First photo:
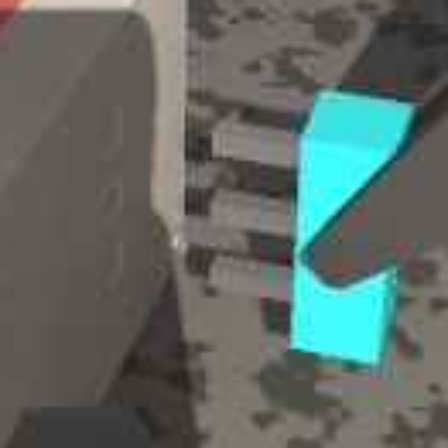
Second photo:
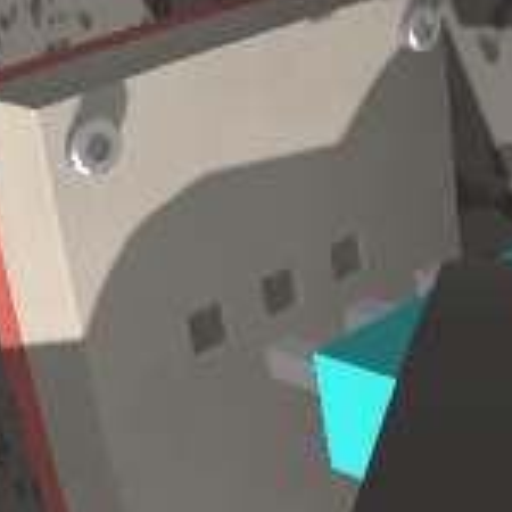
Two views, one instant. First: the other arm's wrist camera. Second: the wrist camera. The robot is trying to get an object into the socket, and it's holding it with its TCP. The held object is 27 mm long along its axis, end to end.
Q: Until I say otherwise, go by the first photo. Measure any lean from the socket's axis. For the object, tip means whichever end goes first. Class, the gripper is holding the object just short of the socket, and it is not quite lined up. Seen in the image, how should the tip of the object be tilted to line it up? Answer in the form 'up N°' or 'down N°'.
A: up 3°
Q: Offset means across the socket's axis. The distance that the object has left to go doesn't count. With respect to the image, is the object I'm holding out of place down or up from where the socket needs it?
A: up
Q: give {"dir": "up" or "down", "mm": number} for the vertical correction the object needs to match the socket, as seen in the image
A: {"dir": "down", "mm": 2.3}
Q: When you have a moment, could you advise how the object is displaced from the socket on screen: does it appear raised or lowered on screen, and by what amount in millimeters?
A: Raised, 2.3 mm
